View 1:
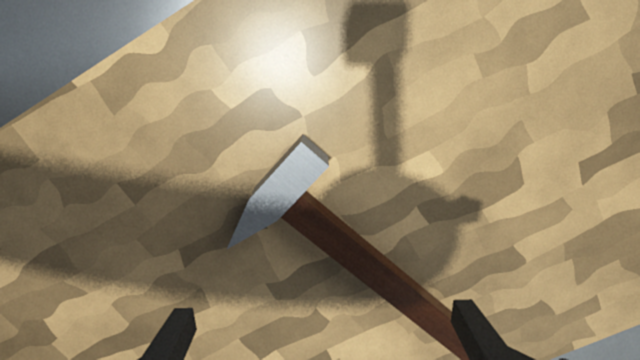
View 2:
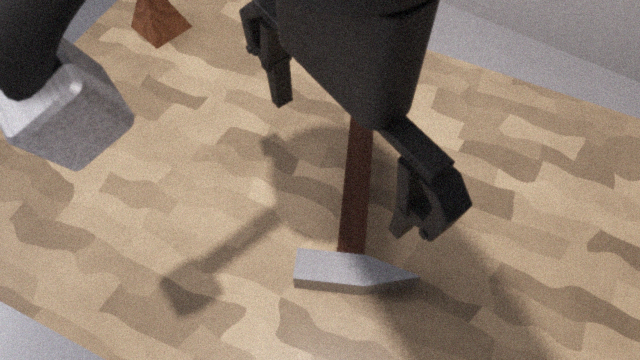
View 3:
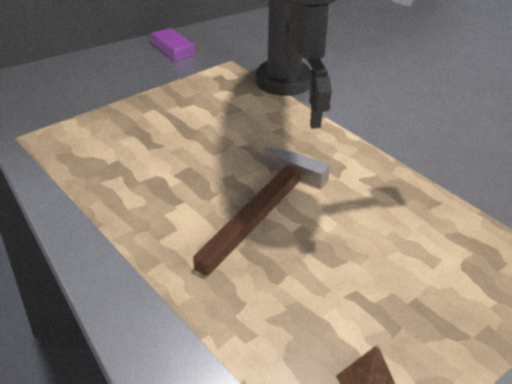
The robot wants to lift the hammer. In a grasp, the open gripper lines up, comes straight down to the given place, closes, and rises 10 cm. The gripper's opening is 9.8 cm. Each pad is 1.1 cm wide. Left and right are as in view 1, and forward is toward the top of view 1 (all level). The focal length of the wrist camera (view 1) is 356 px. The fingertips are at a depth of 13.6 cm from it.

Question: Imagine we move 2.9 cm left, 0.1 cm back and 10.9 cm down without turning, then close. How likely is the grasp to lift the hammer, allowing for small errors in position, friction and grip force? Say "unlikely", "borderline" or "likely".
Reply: likely

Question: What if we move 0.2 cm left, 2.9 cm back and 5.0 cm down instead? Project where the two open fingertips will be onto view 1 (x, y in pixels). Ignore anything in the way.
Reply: (227, 298) and (408, 292)

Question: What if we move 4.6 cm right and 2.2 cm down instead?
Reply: (316, 283) and (539, 276)

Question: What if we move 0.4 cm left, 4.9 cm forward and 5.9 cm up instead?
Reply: (35, 330) and (584, 313)

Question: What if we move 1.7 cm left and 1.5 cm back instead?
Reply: (155, 349) and (403, 341)

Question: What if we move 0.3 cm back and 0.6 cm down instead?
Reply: (201, 314) and (445, 307)

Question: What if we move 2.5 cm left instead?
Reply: (128, 319) and (385, 311)
